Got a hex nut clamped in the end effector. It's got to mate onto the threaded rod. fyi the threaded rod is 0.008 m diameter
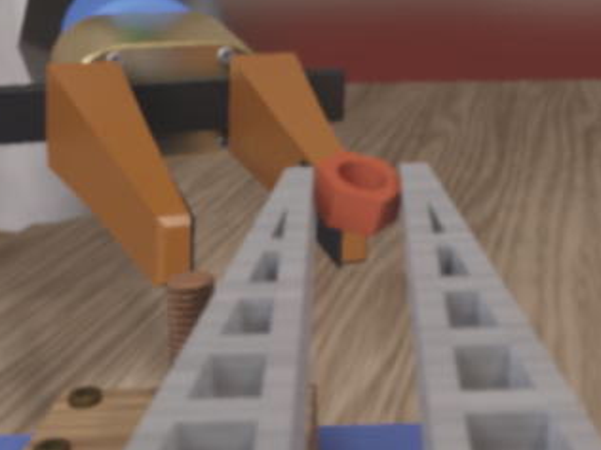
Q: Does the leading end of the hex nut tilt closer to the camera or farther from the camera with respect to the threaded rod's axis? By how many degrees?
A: farther, 20 degrees

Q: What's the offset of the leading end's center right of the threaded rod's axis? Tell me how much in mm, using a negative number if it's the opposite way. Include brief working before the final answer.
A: Leading end at (351, 210), threaded rod at (190, 277)
Gap along the axis ≈ 9.6 mm
Pushed straight on, it lands at (354, 269)
Its miss has a component of 164.0 px right
Scale that way ≈ 6.2 px/mm
Offset = 164.0 / 6.2 = 26.5 mm
=> 26.5

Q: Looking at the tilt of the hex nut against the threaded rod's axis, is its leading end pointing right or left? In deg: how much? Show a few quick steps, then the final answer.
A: Leading end at (351, 210)
10 mm back along its center line: (367, 158)
If it were straight, that would be at (349, 149)
The difference has a component of 15.6 px right
At about 6.22 px/mm, that's 15.6 / 6.22 = 2.5 mm
Its back end leans asin(2.5 / 10) = 14° that way, so its leading end points left
=> left, 14 degrees
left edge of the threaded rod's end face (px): (166, 279)
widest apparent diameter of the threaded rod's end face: 48 px
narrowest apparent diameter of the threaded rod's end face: 14 px
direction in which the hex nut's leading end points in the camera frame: [-0.24, 0.90, 0.35]
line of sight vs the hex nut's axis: 58 degrees
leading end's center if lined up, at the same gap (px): (187, 219)
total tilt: 25 degrees
